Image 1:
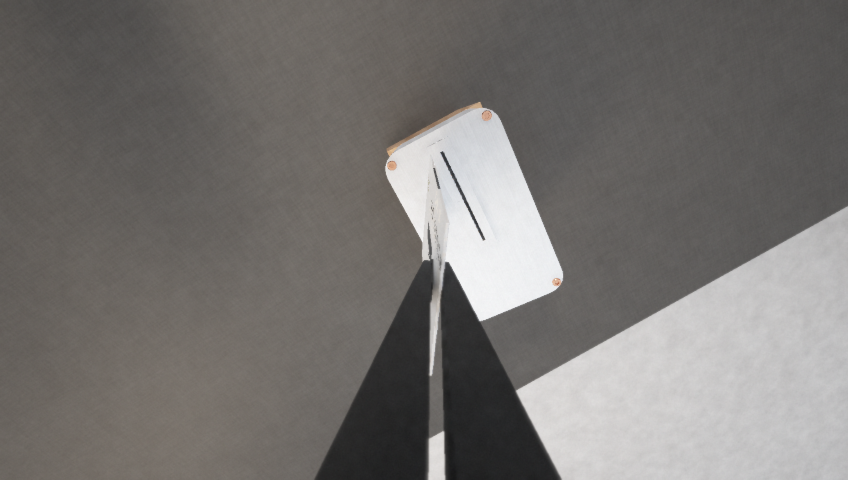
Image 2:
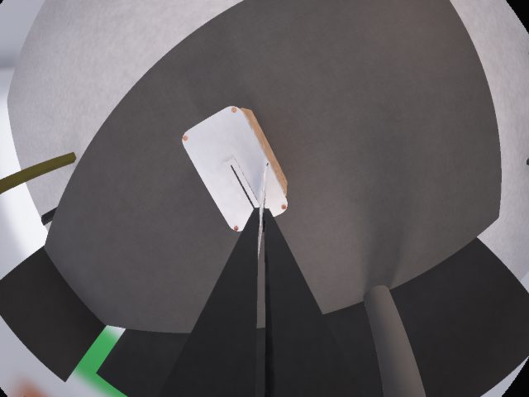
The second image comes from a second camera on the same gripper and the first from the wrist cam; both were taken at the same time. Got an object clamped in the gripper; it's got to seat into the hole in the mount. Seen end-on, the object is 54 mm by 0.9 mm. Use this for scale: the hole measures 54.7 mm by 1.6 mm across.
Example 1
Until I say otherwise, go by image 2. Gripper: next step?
Tilt the object's tail end 3° right and 4° away from the camera, pivoting on its leading end. Roll it 31° counterclockwise, as seen from its tail end. Shift the object 19.7 mm left and 5.4 mm away from the camera. Then push it straight in.

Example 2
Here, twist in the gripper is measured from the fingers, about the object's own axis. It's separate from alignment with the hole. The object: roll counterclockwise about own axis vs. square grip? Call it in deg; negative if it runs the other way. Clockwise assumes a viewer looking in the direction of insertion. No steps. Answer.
0
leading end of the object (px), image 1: (426, 206)
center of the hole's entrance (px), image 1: (464, 198)
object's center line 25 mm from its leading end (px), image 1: (428, 225)
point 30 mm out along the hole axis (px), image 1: (470, 214)
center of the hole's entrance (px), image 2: (244, 190)
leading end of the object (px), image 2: (265, 190)
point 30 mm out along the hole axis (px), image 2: (241, 201)
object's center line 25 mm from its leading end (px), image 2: (264, 196)
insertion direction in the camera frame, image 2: [0.04, -0.31, 0.95]
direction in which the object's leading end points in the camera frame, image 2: [0.09, -0.23, 0.97]
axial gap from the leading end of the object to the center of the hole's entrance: 7.8 mm
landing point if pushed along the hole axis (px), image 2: (265, 188)
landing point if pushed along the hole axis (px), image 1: (426, 203)

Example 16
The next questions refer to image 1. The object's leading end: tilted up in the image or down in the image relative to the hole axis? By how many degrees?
5° up
